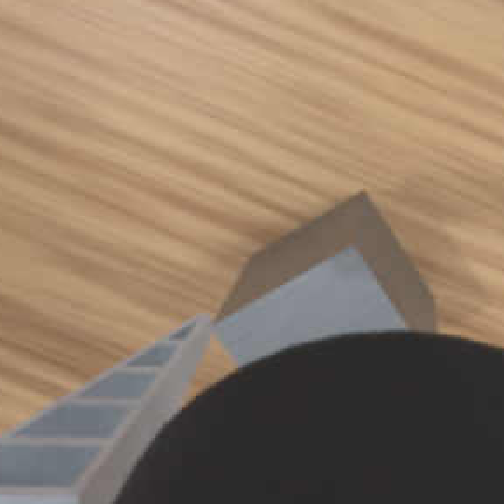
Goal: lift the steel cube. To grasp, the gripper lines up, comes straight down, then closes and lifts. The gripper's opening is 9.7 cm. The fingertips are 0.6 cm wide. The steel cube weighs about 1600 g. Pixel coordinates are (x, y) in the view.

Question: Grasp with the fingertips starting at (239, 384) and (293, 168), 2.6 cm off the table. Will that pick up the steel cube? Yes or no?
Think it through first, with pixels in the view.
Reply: Way in: clear.
The fingers overlap it by 3.3 cm from their tips.
They meet a corner or a slope.
That's too steep for friction to hold.
Answer: No
